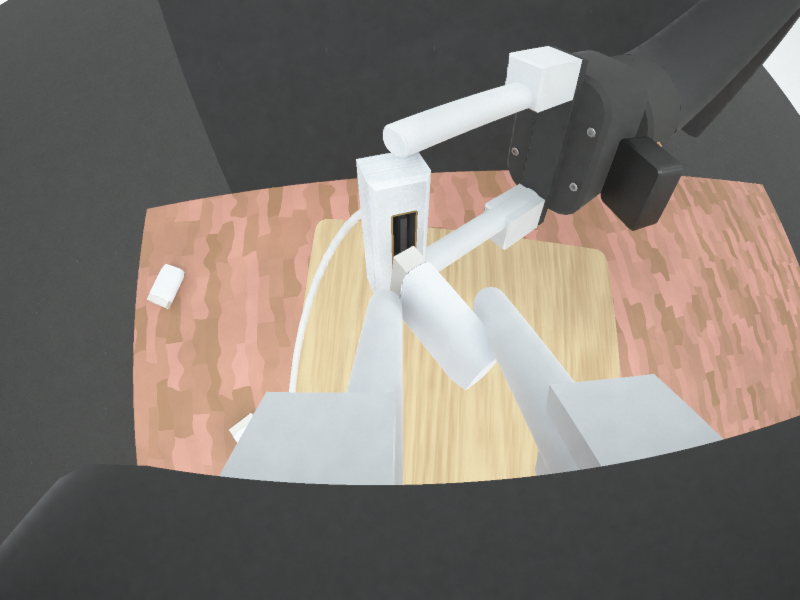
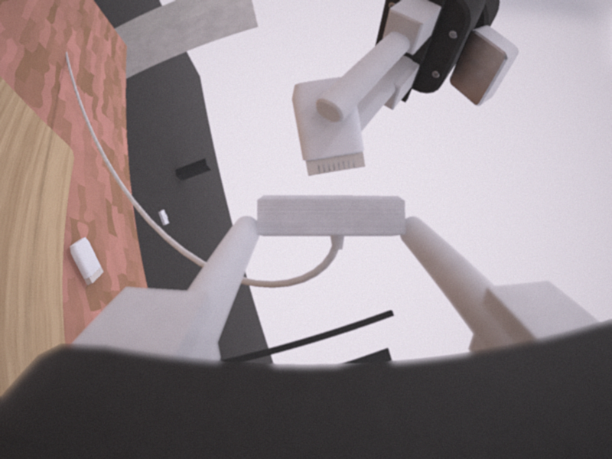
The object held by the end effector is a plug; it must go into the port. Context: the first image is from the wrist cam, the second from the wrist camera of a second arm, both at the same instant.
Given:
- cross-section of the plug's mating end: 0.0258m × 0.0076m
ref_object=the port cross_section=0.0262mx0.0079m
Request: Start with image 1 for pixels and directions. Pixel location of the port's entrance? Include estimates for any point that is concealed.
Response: (404, 242)

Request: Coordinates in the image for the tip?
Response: (399, 273)

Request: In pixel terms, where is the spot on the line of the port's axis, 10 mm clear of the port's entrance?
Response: (413, 262)

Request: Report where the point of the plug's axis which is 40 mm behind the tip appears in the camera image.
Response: (480, 369)

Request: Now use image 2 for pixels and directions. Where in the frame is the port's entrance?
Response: (337, 197)

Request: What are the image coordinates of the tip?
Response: (336, 170)

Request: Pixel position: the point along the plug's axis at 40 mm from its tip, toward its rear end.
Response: (321, 84)

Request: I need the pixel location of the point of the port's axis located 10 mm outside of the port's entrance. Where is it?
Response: (336, 175)

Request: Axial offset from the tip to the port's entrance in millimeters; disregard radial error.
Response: 14 mm

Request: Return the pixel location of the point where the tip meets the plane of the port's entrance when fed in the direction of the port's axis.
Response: (336, 200)

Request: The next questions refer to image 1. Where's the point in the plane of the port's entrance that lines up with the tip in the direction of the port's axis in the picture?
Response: (387, 245)

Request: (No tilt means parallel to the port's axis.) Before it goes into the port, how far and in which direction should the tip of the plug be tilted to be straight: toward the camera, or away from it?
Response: 15° away from the camera

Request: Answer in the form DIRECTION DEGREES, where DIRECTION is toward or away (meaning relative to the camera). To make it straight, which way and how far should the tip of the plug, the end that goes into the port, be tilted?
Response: away 15

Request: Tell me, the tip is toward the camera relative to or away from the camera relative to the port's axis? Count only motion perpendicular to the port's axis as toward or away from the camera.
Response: Toward

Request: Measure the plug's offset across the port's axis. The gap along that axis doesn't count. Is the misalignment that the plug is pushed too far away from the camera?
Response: No

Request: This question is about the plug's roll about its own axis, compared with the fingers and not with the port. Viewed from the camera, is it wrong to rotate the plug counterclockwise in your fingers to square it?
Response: No

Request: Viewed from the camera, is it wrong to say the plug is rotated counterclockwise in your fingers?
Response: Yes

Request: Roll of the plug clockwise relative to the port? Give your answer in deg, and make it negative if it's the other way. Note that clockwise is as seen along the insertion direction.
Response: 0

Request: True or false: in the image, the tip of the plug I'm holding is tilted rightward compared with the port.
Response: False

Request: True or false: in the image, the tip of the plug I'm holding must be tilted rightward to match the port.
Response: True

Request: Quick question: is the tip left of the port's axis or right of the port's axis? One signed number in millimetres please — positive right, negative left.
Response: -6

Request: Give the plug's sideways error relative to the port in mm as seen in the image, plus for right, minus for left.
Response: -6 mm
